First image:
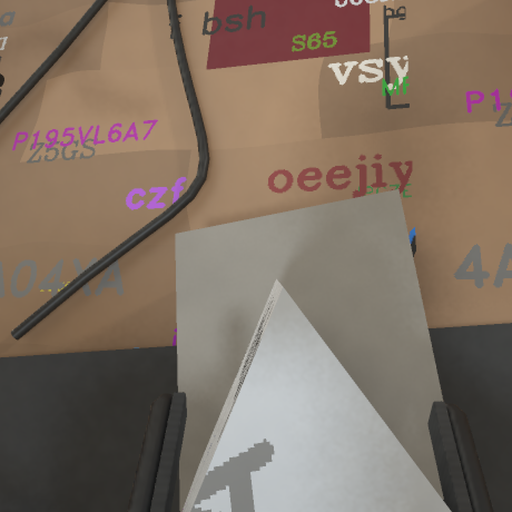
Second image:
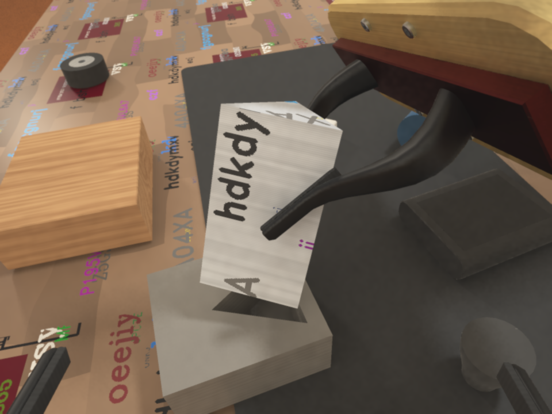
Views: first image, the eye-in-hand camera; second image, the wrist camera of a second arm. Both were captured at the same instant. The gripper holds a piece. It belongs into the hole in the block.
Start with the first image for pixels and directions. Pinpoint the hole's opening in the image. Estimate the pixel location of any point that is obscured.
[304, 414]

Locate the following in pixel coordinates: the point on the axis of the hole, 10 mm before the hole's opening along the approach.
[293, 409]

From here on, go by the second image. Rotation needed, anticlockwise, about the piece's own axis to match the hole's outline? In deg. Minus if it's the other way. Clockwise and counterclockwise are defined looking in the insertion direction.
+0.7

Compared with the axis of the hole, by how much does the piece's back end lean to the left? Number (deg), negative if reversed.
-16.8

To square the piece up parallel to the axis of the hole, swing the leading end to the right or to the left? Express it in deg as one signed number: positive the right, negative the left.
+16.8

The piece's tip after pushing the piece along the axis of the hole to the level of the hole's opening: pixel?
[257, 294]

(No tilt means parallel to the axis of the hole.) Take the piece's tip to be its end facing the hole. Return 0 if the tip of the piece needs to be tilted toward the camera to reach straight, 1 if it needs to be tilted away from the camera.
1

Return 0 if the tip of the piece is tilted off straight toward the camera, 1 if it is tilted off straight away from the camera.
0

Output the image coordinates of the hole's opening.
[264, 292]

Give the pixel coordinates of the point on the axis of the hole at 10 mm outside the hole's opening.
[262, 278]

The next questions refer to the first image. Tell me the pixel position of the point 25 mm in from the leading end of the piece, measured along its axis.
[295, 421]

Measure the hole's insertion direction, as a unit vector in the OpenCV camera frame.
[0.24, 0.44, 0.87]

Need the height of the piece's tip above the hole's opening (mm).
11.2 mm

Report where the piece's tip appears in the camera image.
[290, 392]

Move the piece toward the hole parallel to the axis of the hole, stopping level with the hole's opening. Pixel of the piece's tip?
[302, 399]

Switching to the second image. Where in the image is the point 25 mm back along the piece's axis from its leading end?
[264, 226]

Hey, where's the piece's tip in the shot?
[254, 279]

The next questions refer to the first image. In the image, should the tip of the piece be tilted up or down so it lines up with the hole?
down
